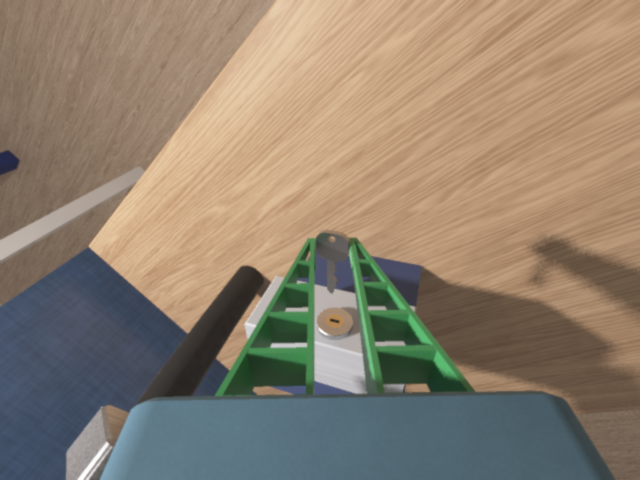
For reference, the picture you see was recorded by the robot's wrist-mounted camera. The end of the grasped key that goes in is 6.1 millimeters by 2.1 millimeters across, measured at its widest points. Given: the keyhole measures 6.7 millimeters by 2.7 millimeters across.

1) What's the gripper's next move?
Move the grasped key 2.1 mm right and 1.8 mm away from the camera. Then slide it straight in.
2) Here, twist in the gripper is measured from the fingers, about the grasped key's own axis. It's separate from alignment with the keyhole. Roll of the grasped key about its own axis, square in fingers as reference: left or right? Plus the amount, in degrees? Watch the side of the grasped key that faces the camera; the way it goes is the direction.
Hard to tell from this view: probably between 44° left and 10° left. I'd look again from closer, or from another side.
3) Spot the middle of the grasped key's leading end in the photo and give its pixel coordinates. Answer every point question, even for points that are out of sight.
x=332, y=292
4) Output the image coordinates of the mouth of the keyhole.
x=334, y=320
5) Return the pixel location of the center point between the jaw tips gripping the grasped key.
x=332, y=241
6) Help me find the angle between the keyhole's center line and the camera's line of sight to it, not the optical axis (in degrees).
41
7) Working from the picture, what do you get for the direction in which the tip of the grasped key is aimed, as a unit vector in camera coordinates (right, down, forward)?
[0.01, 0.81, 0.59]
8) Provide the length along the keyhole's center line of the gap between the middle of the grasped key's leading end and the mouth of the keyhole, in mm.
29.1
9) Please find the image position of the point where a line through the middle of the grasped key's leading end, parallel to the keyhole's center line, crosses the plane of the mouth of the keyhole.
x=331, y=322
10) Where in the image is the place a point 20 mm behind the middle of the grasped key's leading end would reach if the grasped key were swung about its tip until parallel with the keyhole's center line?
x=332, y=268
